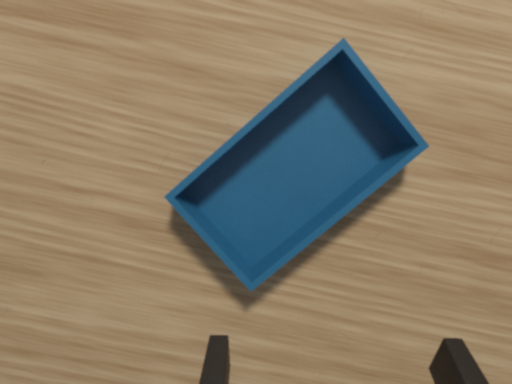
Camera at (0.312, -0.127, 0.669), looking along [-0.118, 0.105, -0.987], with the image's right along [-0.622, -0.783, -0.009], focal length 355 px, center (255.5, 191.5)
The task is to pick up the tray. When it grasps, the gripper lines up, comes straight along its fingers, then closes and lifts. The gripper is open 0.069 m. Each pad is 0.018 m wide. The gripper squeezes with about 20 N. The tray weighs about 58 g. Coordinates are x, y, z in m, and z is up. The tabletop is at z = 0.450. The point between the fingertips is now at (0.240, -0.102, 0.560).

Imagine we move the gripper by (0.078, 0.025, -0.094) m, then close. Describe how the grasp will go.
It's held firmly, and lifts cleanly.

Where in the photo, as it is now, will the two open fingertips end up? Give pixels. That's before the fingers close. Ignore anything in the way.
(125, 181) and (243, 182)
